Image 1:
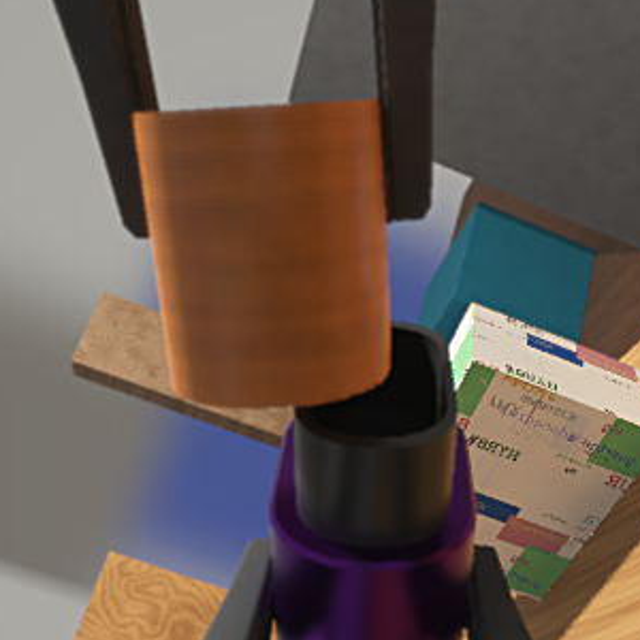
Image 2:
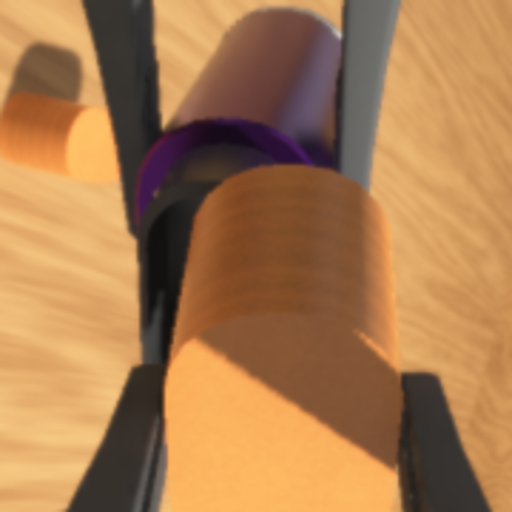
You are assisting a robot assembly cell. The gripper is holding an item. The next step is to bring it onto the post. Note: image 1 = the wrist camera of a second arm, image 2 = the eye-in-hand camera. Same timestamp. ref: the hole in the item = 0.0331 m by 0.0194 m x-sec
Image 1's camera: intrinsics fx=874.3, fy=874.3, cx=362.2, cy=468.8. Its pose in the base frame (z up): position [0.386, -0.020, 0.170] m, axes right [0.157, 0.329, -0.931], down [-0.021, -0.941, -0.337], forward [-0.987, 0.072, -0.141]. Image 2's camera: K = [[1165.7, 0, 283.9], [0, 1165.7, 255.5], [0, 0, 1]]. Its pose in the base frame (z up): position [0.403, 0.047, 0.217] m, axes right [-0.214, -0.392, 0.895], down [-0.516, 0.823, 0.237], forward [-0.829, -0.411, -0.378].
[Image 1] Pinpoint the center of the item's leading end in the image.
[290, 357]
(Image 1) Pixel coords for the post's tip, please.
[376, 375]
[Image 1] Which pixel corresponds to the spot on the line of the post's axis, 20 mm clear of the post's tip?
[381, 202]
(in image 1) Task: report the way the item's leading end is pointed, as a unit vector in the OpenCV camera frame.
[0.05, 0.92, 0.38]
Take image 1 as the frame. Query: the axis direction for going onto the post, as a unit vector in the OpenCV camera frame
[-0.02, 0.83, 0.55]
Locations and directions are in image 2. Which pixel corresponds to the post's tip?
[212, 304]
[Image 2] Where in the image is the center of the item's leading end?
[289, 298]
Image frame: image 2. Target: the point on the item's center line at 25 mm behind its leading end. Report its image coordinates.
[282, 454]
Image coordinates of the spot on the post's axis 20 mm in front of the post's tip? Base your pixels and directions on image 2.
[180, 390]
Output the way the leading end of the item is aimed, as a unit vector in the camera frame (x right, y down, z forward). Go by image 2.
[0.03, -0.58, 0.82]
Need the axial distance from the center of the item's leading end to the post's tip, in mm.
3.7 mm
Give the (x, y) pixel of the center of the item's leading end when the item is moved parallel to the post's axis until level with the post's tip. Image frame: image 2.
[293, 284]
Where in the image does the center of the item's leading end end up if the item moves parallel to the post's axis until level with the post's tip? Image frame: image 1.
[291, 386]
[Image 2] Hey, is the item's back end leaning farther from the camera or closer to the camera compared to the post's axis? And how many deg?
farther, 9.6°
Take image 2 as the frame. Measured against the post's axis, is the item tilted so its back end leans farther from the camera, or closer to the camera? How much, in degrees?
farther, 9.6°
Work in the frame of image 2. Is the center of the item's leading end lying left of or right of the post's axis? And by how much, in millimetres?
right, 8.4 mm
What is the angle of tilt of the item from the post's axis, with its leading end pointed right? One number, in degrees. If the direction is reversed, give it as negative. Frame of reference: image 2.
-7.0
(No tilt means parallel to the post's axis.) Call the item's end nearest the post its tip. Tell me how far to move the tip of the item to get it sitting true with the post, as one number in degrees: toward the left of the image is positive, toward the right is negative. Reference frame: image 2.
-7.0°
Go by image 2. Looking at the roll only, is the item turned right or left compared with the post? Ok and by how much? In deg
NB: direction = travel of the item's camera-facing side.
right, 0.8°
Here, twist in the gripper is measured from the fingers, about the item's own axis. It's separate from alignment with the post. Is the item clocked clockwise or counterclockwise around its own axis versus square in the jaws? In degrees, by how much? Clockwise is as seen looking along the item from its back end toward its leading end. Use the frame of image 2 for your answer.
counterclockwise, 0.1°
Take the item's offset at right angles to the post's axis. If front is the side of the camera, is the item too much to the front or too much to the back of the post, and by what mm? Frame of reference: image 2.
Too much to the front, 5.7 mm.
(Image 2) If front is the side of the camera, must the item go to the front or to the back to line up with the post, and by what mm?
To the back, 5.7 mm.
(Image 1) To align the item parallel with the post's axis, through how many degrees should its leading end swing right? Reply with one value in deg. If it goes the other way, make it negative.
-3.7
